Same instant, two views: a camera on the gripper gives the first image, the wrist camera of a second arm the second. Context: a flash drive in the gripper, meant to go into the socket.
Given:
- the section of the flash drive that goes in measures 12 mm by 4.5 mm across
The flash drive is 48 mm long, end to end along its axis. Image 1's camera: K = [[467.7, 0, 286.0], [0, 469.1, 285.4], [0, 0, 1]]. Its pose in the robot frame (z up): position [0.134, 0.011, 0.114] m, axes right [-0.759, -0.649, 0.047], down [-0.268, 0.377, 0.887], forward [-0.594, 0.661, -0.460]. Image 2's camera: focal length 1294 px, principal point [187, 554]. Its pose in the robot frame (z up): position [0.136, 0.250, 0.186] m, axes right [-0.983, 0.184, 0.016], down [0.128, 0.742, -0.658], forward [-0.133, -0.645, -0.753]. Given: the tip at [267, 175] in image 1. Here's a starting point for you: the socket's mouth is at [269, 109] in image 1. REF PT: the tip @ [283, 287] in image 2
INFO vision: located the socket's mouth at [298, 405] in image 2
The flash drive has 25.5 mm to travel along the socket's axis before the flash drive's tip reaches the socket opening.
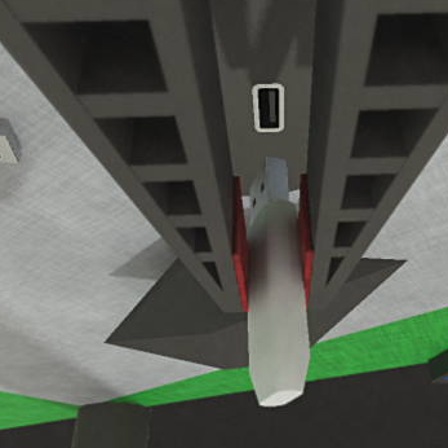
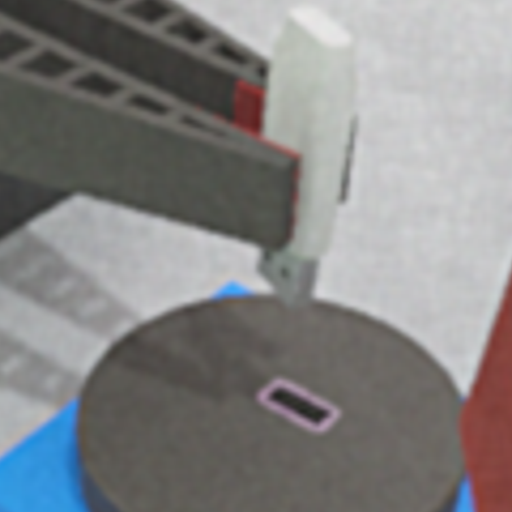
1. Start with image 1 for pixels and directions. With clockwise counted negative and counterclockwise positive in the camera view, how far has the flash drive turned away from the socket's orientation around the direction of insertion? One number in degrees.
-21°

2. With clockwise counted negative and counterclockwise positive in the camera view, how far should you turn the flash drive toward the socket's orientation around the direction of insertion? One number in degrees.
+21°

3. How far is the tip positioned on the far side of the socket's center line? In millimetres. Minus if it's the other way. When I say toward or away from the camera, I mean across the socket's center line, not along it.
-5.0

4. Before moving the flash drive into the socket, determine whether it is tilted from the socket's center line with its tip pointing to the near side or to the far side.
Near side

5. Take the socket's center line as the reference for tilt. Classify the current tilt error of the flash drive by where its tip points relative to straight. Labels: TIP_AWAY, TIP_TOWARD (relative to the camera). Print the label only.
TIP_TOWARD

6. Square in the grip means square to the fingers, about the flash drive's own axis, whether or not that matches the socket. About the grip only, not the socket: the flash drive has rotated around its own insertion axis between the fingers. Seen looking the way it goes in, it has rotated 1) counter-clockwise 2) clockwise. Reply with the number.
2

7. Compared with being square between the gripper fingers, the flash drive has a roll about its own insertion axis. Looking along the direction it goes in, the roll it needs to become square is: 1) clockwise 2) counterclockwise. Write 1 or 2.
2

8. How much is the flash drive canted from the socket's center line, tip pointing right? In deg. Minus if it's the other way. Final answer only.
-1

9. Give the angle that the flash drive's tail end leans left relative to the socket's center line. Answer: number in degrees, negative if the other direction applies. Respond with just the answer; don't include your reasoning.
-1

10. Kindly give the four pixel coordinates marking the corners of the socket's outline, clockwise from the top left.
[257, 88], [279, 87], [279, 128], [259, 128]

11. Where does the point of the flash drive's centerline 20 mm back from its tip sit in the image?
[271, 256]

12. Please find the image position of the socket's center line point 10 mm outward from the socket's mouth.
[270, 138]

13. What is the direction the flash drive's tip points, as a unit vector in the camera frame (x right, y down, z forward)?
[-0.06, -0.90, 0.43]

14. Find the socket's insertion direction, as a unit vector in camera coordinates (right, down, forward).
[-0.05, -0.89, 0.46]

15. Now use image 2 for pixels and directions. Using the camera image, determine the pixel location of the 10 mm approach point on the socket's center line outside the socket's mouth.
[303, 364]

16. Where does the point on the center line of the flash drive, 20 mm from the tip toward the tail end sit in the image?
[297, 189]

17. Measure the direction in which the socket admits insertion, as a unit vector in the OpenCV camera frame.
[-0.02, 0.66, 0.75]

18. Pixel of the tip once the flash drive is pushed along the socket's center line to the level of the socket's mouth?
[274, 396]

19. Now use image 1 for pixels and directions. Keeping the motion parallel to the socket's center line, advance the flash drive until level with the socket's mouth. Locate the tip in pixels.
[264, 92]

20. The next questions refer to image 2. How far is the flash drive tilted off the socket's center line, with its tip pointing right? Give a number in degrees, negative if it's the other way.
-2

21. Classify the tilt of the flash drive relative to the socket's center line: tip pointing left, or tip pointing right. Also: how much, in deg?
2 degrees left
